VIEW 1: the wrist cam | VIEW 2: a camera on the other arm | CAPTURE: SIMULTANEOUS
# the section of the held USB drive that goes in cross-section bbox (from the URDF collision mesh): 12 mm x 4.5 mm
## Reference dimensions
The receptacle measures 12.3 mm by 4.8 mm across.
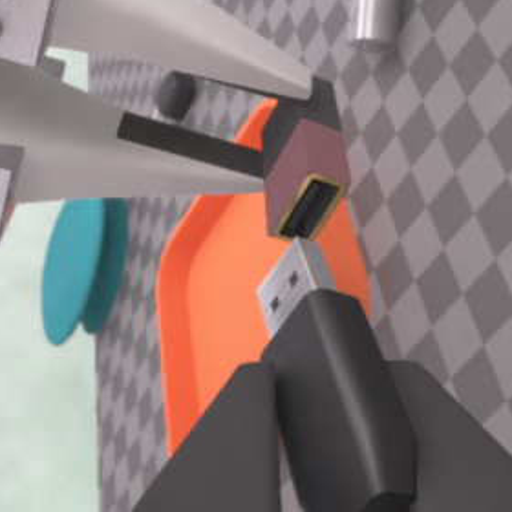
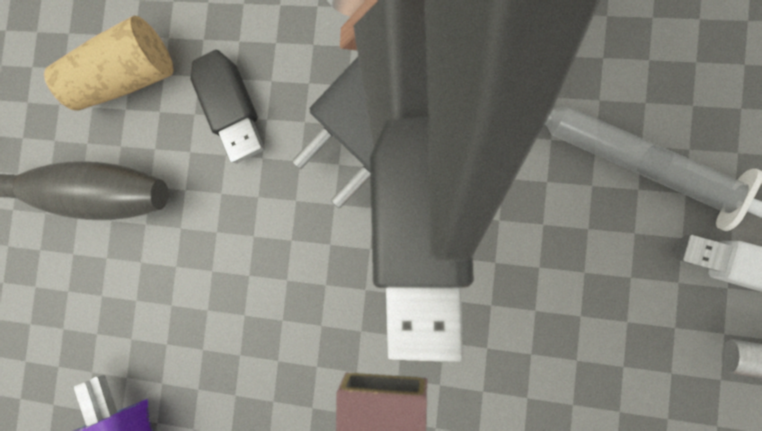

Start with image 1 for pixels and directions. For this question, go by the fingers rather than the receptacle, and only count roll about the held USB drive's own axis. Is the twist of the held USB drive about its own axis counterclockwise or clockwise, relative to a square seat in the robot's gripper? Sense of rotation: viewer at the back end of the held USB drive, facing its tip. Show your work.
Across its tip, its midline runs from (267, 293) to (307, 238)
Square in the fingers, that would run from (286, 294) to (288, 237)
So it's rolled about 30° clockwise
=> Clockwise
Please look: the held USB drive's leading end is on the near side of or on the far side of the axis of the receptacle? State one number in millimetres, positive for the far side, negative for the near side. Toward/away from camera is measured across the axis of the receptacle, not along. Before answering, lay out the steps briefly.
Image 1: tip at (287, 266), receptacle at (308, 211)
Image 2: tip at (425, 358), receptacle at (383, 383)
Let g be the gap along the axis, d the offset away from image 1's camera, and s the offset to the right in image 1
s ≈ -4.2 mm
In image 1 it looks 7.8 mm out along the axis: 0.67 g + 0.74 d + 0.02 s = 7.8
In image 2 it looks 7.0 mm across the axis (right is positive): 0.92 d - 0.4 s = 7.0
Solving: g = 5.4 mm, d = 5.8 mm
=> 5.8
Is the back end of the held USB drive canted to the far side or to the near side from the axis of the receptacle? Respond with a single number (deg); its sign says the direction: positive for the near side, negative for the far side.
-2
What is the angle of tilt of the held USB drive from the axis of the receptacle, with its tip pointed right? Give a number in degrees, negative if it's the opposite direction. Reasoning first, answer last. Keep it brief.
Tip at (287, 266)
30 mm back along its center line: (347, 444)
If it were straight, that would be at (302, 446)
The difference has a component of 45.4 px right
At about 8.11 px/mm, that's 45.4 / 8.11 = 5.6 mm
Its back end leans asin(5.6 / 30) = 11° that way, so its tip points left
=> -11
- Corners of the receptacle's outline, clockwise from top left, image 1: (312, 177), (341, 187), (305, 243), (277, 234)
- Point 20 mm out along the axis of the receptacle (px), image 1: (321, 312)
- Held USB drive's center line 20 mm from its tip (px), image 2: (422, 238)
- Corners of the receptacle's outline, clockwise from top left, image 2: (350, 374), (420, 379), (418, 393), (345, 387)
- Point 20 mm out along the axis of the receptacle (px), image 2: (384, 269)
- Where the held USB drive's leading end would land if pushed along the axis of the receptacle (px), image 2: (425, 388)
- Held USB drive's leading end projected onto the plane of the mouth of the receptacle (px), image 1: (285, 241)
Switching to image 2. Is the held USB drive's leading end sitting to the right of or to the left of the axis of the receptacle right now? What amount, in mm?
Right, 7.1 mm
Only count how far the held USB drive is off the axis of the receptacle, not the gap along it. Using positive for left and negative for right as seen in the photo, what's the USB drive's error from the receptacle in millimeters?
-7.1 mm
